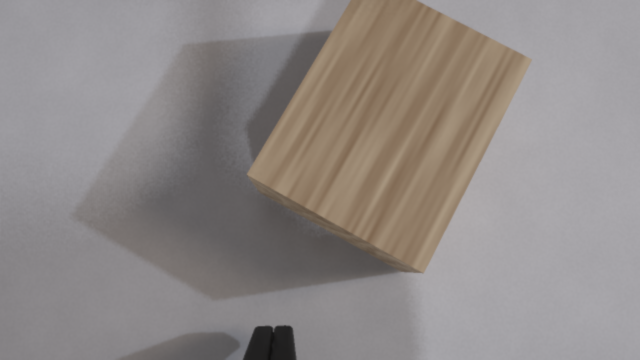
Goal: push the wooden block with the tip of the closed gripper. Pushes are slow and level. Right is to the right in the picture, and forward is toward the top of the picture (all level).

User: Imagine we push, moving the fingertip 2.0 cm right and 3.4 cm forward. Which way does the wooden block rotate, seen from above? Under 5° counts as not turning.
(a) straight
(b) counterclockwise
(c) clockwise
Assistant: a

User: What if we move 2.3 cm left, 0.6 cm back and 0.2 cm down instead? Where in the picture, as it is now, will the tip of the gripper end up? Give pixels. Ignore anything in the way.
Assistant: (183, 355)
